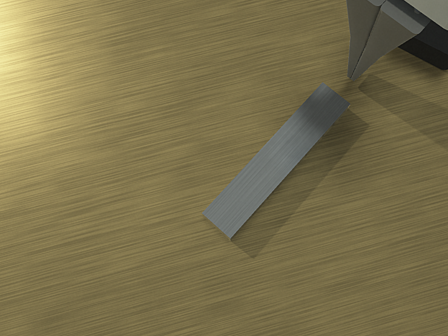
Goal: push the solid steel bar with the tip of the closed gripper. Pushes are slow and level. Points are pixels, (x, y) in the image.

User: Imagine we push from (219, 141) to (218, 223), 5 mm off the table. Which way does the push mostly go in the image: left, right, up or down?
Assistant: down

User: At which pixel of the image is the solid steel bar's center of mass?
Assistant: (277, 159)

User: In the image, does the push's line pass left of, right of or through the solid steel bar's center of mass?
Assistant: Left of it

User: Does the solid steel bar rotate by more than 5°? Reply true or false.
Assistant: true
